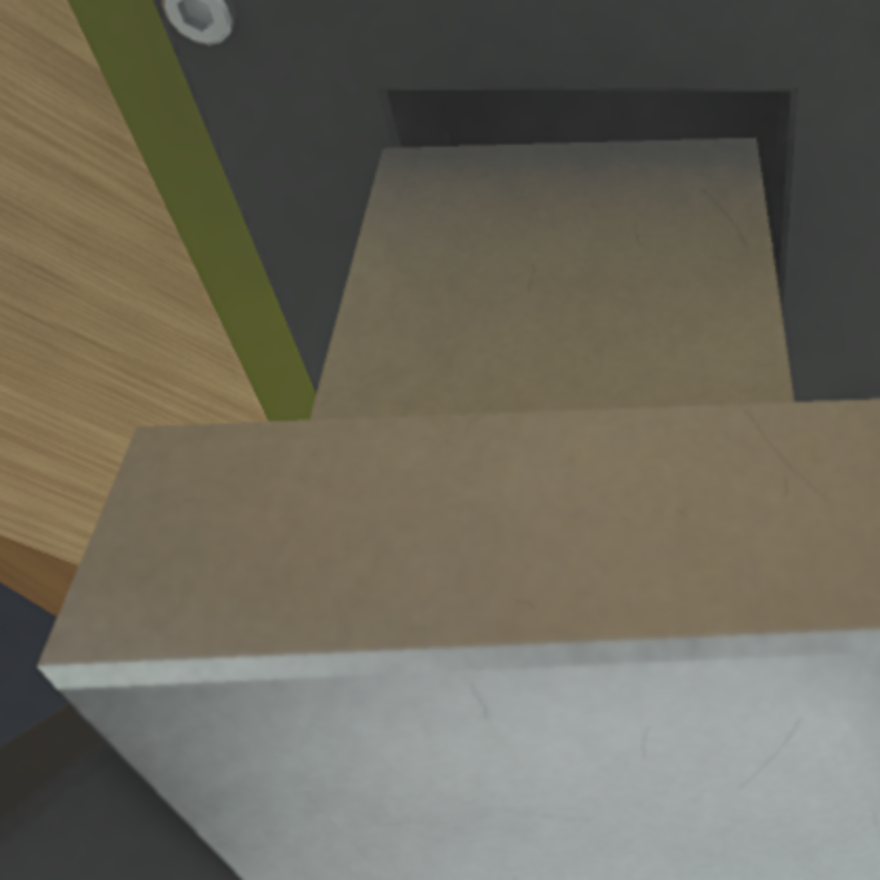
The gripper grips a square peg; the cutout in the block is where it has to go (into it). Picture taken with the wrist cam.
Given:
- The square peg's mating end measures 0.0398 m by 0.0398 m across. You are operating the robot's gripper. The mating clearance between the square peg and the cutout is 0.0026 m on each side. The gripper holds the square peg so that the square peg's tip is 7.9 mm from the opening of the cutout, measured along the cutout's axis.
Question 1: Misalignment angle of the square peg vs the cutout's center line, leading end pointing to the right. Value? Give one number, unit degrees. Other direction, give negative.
-3
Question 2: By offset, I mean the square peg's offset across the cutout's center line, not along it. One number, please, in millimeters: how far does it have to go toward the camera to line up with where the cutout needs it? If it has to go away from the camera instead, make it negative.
-1.0 mm
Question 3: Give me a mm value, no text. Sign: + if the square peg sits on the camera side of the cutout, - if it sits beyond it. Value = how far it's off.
1.0
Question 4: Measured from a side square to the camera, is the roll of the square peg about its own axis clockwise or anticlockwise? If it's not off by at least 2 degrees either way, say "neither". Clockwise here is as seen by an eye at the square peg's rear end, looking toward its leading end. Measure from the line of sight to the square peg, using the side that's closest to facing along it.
anticlockwise
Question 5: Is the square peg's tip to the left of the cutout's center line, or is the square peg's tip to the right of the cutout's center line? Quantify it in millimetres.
1.5 mm left
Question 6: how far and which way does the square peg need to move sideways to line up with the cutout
1.5 mm right
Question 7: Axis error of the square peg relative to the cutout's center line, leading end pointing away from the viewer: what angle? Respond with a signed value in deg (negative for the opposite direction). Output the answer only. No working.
1
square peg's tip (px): (589, 296)
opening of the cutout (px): (605, 265)
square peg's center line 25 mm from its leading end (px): (583, 441)
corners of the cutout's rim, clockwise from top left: (385, 93), (791, 94), (772, 395), (463, 395)
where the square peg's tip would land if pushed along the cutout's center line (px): (593, 256)
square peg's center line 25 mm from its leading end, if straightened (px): (571, 443)
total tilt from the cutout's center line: 3 degrees
